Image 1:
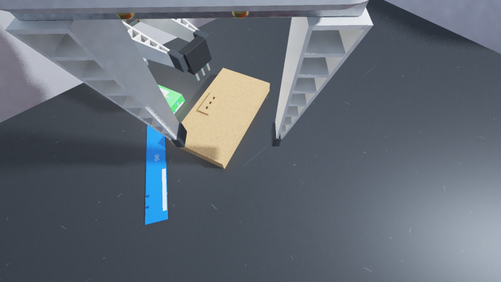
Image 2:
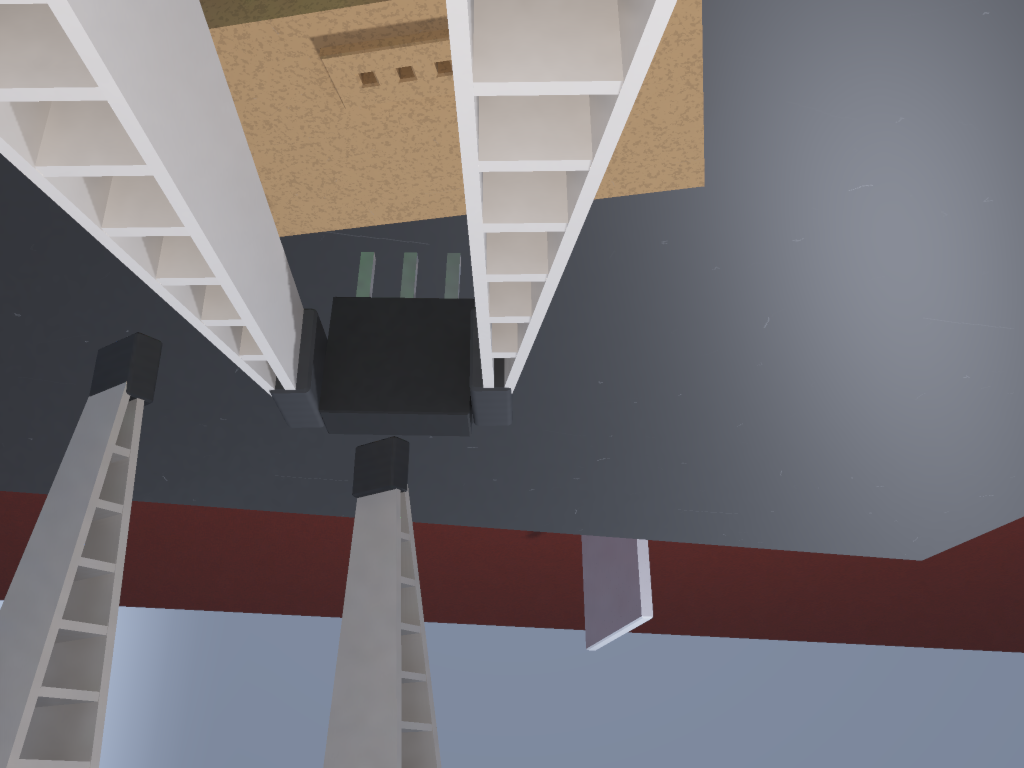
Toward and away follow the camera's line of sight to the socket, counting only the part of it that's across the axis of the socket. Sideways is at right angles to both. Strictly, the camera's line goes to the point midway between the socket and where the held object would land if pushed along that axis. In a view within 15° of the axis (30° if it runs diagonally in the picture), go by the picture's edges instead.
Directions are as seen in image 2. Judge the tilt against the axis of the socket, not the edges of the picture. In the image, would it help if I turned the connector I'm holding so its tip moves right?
No
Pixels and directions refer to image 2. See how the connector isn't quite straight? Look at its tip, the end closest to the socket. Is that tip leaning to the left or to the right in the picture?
Right
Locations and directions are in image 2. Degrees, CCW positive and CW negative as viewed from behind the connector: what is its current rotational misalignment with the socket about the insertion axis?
-10°
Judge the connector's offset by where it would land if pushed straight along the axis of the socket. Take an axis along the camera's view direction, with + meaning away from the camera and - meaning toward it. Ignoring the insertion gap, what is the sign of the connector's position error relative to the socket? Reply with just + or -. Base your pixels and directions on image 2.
+
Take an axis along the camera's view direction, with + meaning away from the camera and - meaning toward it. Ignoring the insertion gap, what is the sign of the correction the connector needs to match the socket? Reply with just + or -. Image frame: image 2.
-
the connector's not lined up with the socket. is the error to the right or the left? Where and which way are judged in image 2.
to the right
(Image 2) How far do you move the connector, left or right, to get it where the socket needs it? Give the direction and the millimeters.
3 mm left
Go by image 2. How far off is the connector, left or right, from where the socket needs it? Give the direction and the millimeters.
3 mm right
